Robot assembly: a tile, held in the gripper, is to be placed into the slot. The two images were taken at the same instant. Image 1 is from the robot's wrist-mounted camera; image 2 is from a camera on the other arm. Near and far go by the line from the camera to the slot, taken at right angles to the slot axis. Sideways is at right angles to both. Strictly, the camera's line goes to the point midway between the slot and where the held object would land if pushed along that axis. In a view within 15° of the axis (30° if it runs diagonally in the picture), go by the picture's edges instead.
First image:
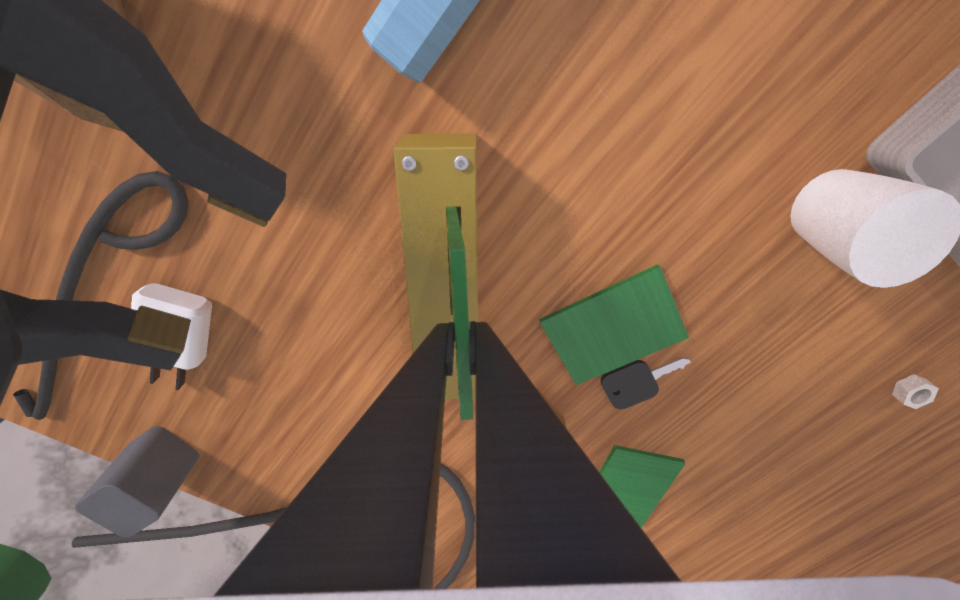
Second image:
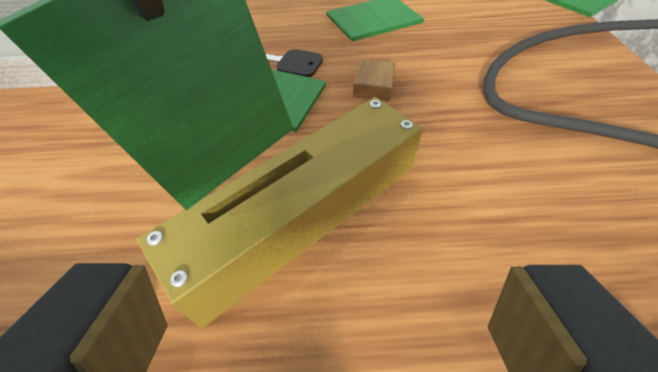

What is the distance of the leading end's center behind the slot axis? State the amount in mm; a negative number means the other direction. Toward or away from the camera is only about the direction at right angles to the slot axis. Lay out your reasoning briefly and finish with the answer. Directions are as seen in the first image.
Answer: The first image: leading end at (454, 267), slot at (455, 264)
The second image: leading end at (240, 165), slot at (260, 183)
Let g be the gap along the axis, d the offset away from the first image's camera, and s the offset to the right in the first image
s ≈ -0.2 mm
In the first image it looks 1.5 mm out along the axis: 0.42 g + 0.91 d = 1.5
In the second image it looks 8.2 mm out along the axis: 0.64 g + 0.2 d + 0.74 s = 8.2
Solving: g = 14.6 mm, d = -5.1 mm
Answer: -5.1
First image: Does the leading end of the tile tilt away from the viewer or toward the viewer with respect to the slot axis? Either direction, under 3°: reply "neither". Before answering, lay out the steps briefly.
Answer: If it were straight, the tile would be seen about 25° from end-on
It's seen about 17° from end-on
Its back end leans 25 - 17 = 8° toward the viewer, so its leading end points away from the viewer
Answer: Away
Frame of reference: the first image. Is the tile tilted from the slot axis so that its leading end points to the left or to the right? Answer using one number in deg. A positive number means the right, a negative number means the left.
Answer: -3
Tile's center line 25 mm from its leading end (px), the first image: (457, 289)
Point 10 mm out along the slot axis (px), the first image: (454, 274)
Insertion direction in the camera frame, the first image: [-0.01, -0.47, 0.88]
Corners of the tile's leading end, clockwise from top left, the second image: (182, 205), (288, 125), (293, 129), (186, 211)
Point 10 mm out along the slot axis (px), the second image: (255, 167)
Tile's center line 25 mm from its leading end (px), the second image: (207, 113)
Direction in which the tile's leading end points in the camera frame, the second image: [0.19, 0.57, 0.80]
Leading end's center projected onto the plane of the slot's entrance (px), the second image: (249, 190)
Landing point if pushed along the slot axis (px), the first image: (455, 252)
